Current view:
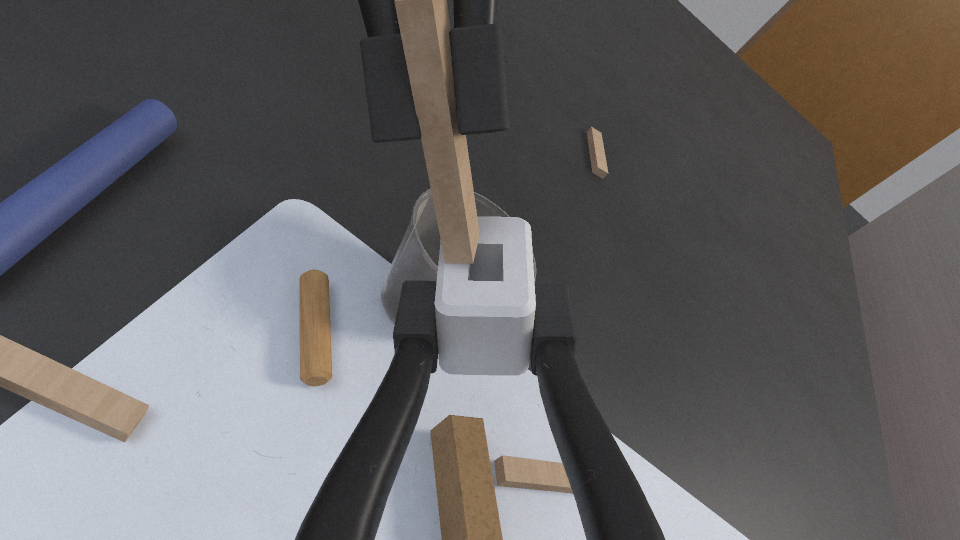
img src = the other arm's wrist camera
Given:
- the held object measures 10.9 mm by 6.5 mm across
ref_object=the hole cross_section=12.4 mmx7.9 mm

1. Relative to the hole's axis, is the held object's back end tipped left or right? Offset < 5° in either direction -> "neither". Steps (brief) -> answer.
Tip at (463, 248)
50 mm back along its center line: (426, 31)
If it were straight, that would be at (458, 38)
The difference has a component of 33.1 px left
At about 5.61 px/mm, that's 33.1 / 5.61 = 5.9 mm
Its back end leans asin(5.9 / 50) = 7° that way, so its tip points right
Answer: Left

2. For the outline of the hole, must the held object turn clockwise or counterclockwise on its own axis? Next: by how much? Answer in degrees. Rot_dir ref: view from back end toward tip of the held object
Counterclockwise, 7°

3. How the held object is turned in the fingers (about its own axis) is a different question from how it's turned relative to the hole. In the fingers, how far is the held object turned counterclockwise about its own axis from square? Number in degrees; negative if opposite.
-7

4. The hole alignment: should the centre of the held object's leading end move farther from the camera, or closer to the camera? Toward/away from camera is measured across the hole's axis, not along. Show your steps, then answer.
Tip at (463, 248), hole at (486, 261)
Gap along the axis ≈ 1.0 mm
Pushed straight in, it lands at (463, 251)
Its miss has a component of 10.3 px farther from the camera
Scale that way ≈ 2.95 px/mm
Offset = 10.3 / 2.95 = 3.5 mm
Answer: Closer

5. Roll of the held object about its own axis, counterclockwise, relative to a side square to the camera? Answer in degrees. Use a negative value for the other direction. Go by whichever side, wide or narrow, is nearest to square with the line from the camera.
-15

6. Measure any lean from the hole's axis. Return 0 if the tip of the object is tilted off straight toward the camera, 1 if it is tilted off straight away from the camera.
0

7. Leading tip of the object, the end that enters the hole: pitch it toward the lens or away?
Away
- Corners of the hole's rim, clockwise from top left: (469, 243), (502, 244), (503, 281), (468, 280)
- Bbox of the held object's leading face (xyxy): [445, 234, 479, 263]
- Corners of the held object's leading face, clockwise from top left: (453, 234), (479, 234), (473, 263), (445, 263)
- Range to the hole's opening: 13.8 cm
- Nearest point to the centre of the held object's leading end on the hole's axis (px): (486, 258)
